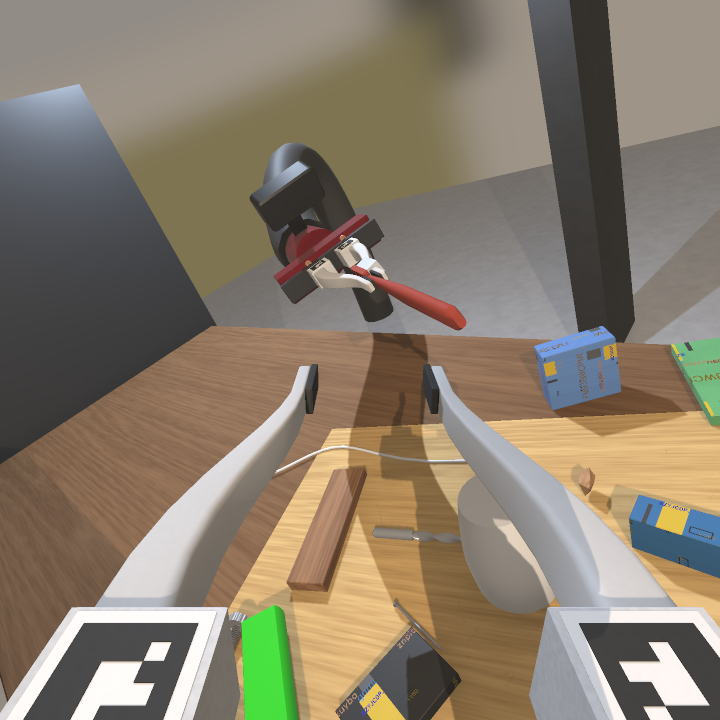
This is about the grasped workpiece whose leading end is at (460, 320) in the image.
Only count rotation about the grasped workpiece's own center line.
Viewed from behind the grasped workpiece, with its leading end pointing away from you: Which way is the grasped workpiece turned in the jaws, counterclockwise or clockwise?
Clockwise

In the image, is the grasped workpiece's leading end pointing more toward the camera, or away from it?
Toward

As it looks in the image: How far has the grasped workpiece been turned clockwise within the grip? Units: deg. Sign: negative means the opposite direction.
-9
